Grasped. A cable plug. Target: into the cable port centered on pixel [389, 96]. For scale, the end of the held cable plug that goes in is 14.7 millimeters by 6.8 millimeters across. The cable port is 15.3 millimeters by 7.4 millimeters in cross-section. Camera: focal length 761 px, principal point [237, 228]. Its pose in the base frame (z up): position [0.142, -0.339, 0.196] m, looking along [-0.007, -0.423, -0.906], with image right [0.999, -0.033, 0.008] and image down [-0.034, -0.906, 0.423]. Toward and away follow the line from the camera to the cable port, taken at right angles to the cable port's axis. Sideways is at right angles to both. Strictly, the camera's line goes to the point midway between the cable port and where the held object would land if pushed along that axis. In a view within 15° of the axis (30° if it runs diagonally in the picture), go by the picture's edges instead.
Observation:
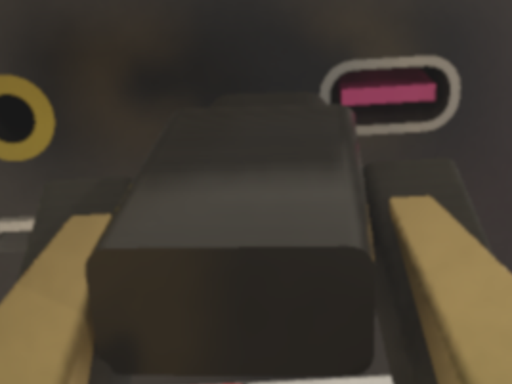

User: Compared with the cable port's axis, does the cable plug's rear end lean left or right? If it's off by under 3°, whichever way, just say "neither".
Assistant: left
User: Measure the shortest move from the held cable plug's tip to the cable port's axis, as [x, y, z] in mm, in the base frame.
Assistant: [15.6, 1.0, 0.0]
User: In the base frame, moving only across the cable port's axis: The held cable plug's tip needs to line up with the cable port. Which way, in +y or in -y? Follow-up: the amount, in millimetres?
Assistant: +y, 1.0 mm
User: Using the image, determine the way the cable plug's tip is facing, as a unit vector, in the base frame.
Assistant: [0.10, 0.00, -0.99]
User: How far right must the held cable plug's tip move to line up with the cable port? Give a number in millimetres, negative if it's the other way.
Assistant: 14.7
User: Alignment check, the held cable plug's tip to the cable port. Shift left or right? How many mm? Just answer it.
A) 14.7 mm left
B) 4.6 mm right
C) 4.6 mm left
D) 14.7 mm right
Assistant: D
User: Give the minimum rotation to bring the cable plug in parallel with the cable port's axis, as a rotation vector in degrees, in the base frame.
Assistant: [0, 6, 0]
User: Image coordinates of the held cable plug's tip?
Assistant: [268, 120]
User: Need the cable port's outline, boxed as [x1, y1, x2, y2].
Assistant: [329, 65, 450, 126]
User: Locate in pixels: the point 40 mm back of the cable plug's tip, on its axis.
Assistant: [236, 281]
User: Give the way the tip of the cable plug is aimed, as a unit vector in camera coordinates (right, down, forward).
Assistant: [0.10, -0.43, 0.90]
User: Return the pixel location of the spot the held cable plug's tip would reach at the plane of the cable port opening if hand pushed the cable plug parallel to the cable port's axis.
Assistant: [266, 108]
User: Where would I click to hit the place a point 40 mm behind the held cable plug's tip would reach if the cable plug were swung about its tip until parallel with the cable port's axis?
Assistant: [292, 279]
